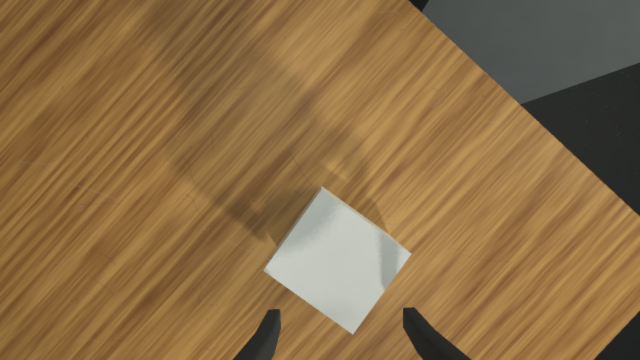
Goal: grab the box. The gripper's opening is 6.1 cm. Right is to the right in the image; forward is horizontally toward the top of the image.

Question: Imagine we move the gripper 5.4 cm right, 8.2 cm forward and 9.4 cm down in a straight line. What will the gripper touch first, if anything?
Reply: The box
